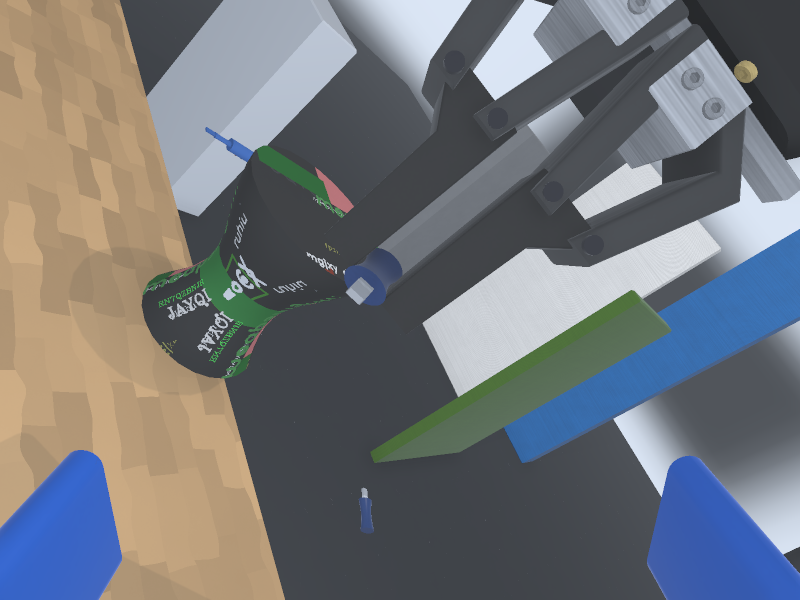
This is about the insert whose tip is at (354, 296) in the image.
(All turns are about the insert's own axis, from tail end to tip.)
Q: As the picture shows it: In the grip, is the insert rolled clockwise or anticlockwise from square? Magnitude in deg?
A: Anticlockwise, 8°

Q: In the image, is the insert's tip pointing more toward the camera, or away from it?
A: Toward

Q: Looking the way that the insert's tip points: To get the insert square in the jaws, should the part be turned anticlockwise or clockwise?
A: Anticlockwise
